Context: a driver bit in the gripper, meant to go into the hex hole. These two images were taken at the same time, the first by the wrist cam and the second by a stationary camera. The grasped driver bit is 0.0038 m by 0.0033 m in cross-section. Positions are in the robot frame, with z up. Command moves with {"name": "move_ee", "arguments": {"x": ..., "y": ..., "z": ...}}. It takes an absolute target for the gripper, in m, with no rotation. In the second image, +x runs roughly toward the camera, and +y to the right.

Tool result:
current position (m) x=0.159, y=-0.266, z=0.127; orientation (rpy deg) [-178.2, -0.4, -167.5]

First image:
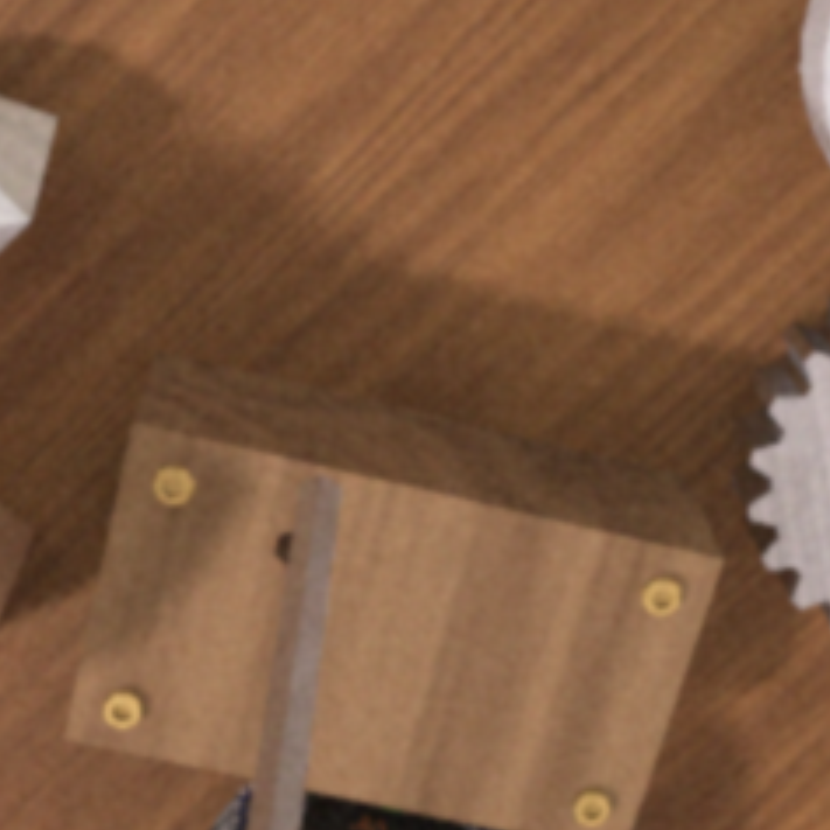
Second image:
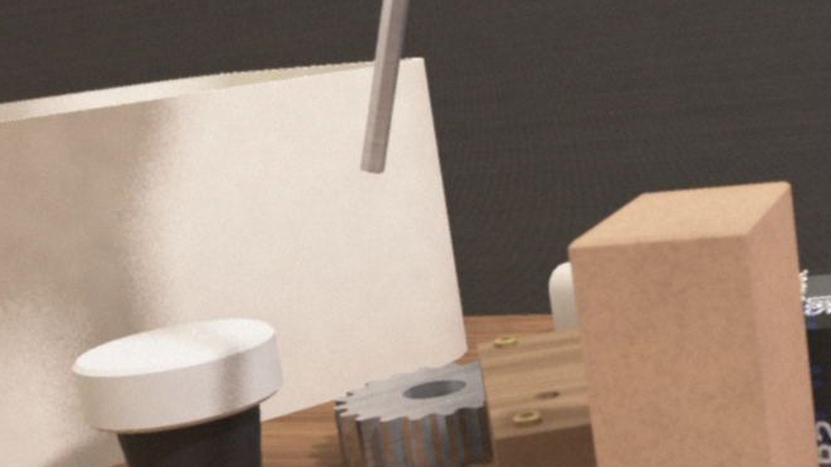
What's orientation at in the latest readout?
[-178.2, -0.4, -167.5]
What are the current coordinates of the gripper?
x=0.159, y=-0.266, z=0.127
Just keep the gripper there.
{"name": "move_ee", "arguments": {"x": 0.159, "y": -0.266, "z": 0.127}}
